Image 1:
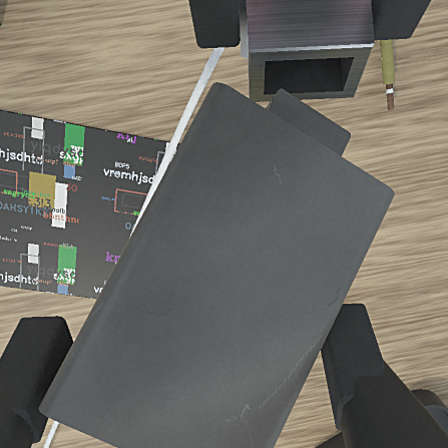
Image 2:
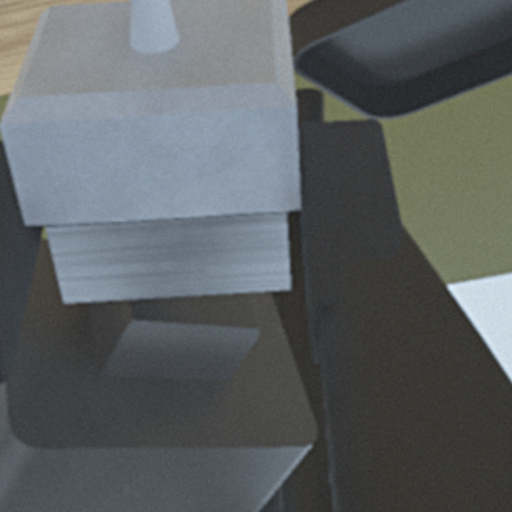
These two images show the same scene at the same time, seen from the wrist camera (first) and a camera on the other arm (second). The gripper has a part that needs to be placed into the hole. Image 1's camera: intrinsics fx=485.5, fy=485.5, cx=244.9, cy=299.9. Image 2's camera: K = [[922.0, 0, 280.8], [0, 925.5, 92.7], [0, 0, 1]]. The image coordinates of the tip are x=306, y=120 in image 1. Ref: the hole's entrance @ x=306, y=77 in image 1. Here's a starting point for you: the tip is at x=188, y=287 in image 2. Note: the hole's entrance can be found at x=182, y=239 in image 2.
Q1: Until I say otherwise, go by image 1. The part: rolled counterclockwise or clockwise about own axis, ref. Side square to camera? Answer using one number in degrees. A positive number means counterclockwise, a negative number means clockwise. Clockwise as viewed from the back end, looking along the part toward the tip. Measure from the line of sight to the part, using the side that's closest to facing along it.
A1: -9
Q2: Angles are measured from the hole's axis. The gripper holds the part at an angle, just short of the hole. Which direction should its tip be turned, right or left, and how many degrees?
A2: Left, 29 degrees
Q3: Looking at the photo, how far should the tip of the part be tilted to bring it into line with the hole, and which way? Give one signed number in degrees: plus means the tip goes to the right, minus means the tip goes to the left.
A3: -29°
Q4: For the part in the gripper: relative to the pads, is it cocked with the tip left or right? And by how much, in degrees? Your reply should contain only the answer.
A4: 29 degrees right
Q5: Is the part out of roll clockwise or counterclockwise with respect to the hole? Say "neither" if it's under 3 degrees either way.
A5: Clockwise
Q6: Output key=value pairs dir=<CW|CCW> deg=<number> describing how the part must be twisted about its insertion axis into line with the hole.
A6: dir=CCW deg=16
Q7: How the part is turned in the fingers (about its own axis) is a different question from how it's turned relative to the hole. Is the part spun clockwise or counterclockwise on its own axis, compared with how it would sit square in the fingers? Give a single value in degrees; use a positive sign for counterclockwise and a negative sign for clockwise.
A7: -16
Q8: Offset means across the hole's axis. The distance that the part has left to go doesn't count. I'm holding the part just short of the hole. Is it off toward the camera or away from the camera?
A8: It's off away from the camera.
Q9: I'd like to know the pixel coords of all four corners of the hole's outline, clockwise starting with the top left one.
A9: x=265, y=61, x=354, y=57, x=343, y=91, x=263, y=94
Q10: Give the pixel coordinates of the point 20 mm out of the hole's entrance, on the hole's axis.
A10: x=311, y=163
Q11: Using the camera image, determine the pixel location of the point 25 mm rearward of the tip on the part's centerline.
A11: x=256, y=219
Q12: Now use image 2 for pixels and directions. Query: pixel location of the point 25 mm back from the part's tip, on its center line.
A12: x=118, y=403
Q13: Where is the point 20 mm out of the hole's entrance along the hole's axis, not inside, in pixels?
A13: x=197, y=353
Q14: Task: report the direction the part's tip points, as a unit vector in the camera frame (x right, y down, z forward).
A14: [0.44, -0.75, -0.49]
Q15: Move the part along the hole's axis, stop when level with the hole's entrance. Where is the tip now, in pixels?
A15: x=180, y=231
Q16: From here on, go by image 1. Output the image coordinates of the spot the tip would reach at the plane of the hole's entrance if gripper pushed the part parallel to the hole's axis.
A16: x=304, y=81
